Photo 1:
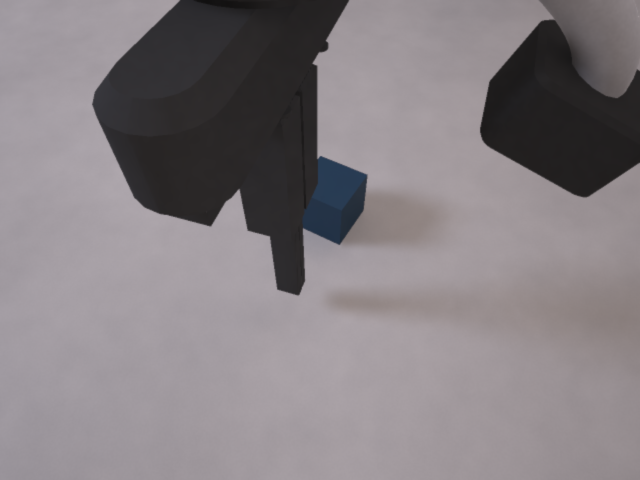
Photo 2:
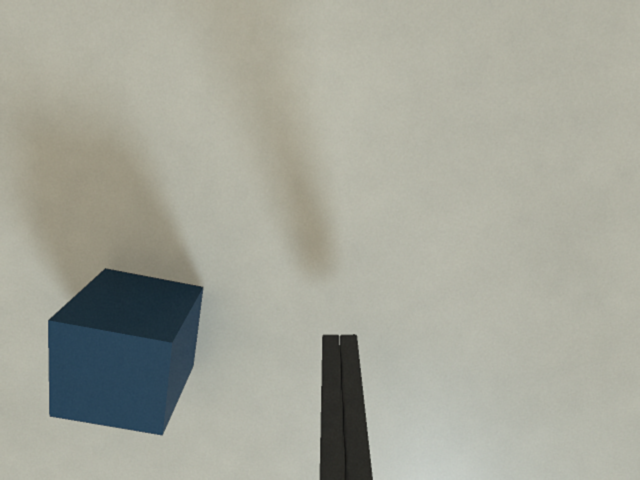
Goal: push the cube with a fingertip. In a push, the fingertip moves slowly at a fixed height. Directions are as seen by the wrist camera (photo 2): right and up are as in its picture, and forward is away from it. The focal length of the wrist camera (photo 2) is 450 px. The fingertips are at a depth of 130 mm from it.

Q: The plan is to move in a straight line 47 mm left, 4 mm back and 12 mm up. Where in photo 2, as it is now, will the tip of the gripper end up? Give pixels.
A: (171, 309)

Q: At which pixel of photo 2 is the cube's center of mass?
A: (132, 346)

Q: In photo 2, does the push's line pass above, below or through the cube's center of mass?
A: Above it

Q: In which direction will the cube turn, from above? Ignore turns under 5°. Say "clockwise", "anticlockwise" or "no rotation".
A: anticlockwise

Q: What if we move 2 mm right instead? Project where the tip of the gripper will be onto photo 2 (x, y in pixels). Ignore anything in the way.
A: (346, 349)

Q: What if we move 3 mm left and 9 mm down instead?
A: (330, 380)
